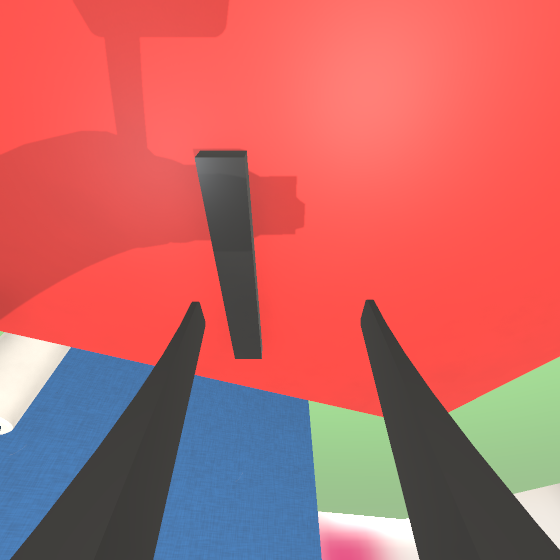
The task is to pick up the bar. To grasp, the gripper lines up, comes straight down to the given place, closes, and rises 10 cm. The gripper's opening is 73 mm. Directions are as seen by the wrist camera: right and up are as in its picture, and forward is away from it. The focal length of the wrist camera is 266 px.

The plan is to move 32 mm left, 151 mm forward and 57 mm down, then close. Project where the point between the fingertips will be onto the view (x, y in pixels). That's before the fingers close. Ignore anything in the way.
(250, 349)

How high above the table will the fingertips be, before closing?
5 mm

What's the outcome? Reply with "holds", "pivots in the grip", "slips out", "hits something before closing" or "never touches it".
holds
